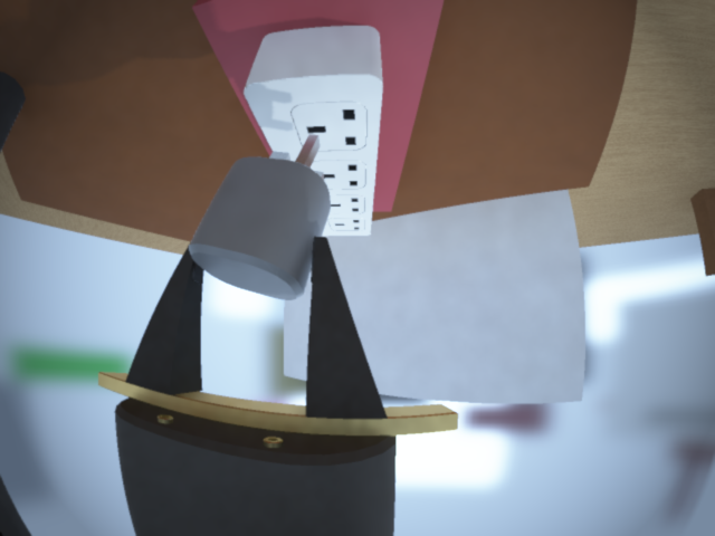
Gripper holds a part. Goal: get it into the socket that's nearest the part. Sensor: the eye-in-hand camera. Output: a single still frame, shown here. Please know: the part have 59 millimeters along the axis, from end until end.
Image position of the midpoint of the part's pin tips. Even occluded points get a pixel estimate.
(297, 156)

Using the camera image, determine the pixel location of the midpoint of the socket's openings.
(331, 129)

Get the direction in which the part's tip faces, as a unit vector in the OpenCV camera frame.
[0.21, -0.89, 0.40]

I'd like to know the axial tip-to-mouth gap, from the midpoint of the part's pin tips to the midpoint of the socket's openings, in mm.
23 mm

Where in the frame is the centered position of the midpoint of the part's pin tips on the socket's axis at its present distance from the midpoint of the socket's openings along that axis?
(328, 166)

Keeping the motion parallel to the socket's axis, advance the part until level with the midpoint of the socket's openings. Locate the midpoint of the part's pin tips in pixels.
(302, 117)

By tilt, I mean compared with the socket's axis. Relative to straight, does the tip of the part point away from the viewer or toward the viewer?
away

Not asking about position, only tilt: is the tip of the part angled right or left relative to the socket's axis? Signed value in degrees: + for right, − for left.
14.8

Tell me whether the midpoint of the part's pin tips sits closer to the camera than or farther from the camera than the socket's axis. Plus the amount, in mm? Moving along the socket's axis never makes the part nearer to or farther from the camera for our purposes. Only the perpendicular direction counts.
Closer, 8 mm

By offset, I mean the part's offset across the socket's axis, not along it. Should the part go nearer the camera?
No

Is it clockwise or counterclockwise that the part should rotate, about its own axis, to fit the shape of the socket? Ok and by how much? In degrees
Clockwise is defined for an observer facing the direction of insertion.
0.0°

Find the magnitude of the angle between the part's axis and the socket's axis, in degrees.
18.4°
